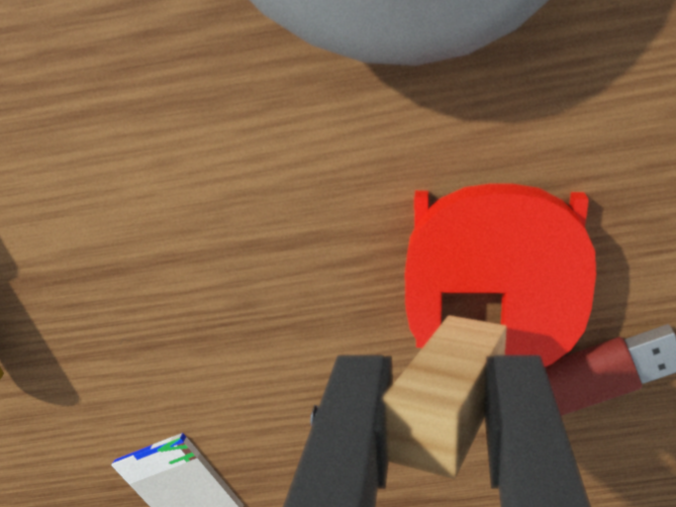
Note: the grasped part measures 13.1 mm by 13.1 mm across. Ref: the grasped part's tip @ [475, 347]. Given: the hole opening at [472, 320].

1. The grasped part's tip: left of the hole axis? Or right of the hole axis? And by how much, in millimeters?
Right, 0.2 mm

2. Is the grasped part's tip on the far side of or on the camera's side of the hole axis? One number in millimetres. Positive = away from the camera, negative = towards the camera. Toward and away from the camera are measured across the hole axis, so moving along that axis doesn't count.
0.6

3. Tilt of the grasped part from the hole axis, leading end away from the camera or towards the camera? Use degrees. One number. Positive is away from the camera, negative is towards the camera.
9

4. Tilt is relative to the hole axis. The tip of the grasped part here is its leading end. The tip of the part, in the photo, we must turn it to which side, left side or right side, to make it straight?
left

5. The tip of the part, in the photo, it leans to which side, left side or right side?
right

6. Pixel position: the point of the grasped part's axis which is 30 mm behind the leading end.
[426, 425]

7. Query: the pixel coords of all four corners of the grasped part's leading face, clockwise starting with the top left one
[448, 315], [506, 325], [503, 379], [447, 367]

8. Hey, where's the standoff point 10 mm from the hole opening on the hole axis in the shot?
[474, 345]

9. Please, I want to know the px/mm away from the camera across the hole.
3.6

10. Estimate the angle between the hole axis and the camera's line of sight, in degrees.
33 deg

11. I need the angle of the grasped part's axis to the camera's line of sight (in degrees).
32 deg

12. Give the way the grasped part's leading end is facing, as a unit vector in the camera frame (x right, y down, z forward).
[0.33, -0.29, 0.90]

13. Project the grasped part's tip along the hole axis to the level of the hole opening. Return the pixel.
[473, 322]
